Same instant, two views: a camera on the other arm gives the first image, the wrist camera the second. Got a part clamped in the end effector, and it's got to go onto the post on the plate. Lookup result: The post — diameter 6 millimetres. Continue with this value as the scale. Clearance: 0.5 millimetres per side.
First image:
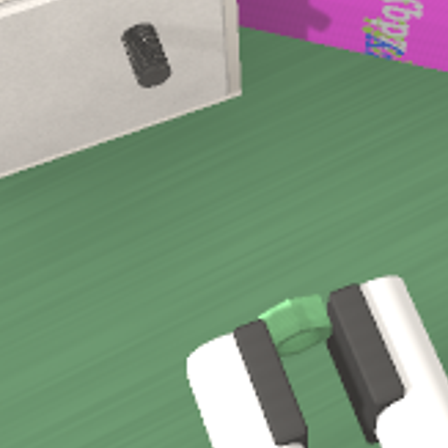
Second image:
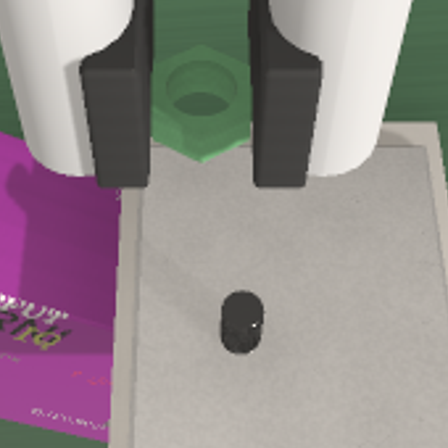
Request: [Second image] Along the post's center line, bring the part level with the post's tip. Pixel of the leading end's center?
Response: (199, 311)
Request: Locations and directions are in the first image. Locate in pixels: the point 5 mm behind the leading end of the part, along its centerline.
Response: (300, 341)
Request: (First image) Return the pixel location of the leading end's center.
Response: (288, 310)
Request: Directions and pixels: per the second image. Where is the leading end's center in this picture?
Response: (200, 119)
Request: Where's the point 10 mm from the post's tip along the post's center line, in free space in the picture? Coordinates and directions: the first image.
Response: (175, 130)
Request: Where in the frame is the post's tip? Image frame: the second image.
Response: (242, 308)
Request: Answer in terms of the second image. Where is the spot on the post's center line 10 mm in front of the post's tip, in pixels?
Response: (245, 274)
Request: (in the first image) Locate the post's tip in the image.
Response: (155, 78)
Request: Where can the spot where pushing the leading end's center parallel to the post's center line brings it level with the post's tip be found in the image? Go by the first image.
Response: (189, 65)
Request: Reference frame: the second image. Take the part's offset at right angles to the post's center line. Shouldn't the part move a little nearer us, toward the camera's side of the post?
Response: No
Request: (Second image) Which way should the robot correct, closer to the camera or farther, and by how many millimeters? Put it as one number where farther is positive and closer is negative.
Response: +0.8 mm
